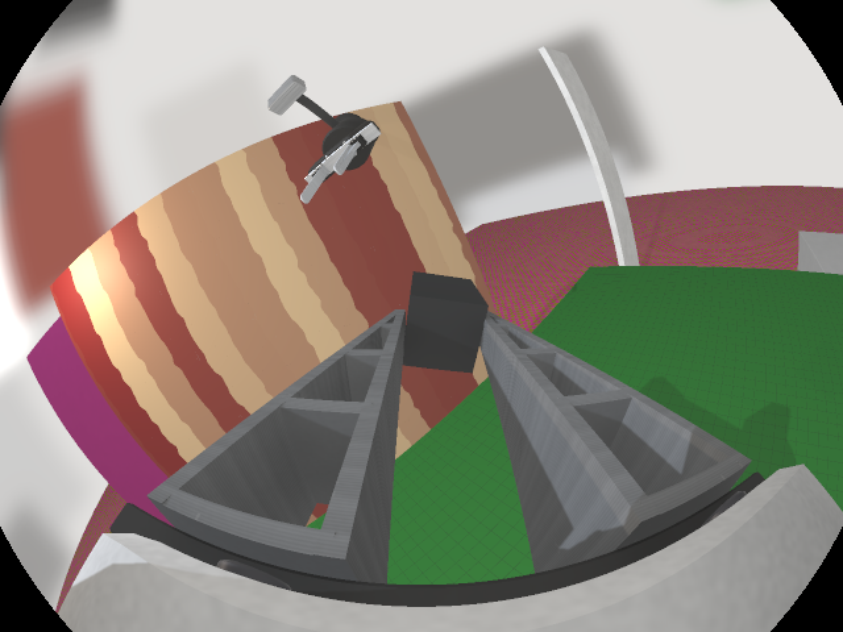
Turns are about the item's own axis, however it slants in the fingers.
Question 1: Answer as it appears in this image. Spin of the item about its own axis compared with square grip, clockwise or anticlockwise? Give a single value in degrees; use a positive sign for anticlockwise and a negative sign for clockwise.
-7.9
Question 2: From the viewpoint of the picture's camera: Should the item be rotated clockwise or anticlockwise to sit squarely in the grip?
Anticlockwise
